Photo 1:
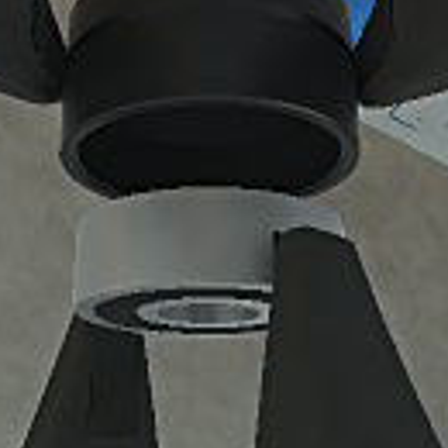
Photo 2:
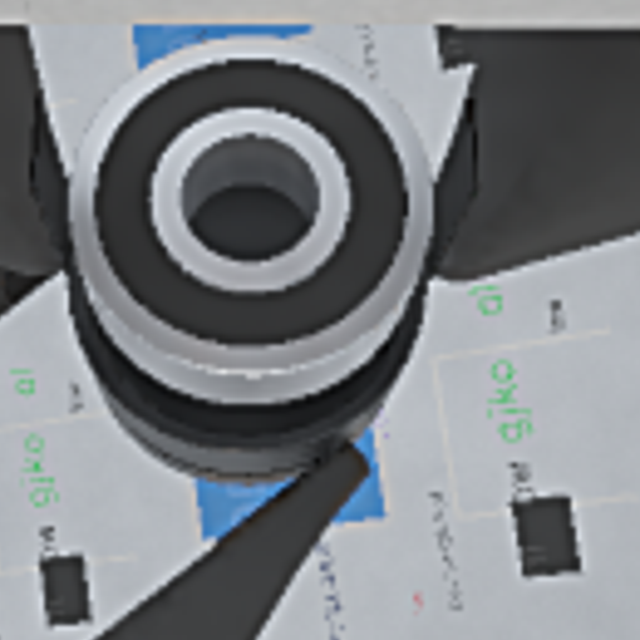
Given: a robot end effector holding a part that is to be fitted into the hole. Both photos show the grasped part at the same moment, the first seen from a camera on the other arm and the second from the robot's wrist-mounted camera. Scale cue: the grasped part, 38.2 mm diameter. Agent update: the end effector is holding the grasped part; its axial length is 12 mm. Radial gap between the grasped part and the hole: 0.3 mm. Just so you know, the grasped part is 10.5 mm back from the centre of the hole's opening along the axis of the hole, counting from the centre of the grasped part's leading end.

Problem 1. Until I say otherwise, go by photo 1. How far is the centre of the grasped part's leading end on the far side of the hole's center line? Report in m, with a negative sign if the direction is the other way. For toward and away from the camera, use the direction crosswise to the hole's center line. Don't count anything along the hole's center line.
0.000

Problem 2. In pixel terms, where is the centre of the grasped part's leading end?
x=209, y=234

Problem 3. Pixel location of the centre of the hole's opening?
x=208, y=166

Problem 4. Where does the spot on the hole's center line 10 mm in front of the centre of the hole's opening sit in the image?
x=208, y=230

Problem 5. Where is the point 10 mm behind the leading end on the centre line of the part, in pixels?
x=209, y=301

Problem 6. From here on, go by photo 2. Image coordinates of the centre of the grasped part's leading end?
x=248, y=242

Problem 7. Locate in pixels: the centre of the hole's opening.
x=246, y=276

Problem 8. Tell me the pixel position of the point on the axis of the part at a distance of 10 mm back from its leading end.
x=249, y=204

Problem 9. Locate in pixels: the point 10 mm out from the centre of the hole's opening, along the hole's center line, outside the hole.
x=247, y=244

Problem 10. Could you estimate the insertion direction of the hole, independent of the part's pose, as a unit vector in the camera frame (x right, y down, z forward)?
[0.03, 0.26, 0.97]

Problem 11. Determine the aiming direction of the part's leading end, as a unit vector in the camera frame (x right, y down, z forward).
[0.03, 0.26, 0.97]

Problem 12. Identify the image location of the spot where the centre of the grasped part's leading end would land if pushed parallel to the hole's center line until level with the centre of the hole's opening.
x=246, y=275

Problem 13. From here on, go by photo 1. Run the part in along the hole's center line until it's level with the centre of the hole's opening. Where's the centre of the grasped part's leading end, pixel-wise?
x=209, y=167

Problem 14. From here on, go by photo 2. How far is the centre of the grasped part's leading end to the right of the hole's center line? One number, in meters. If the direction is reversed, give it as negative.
0.000
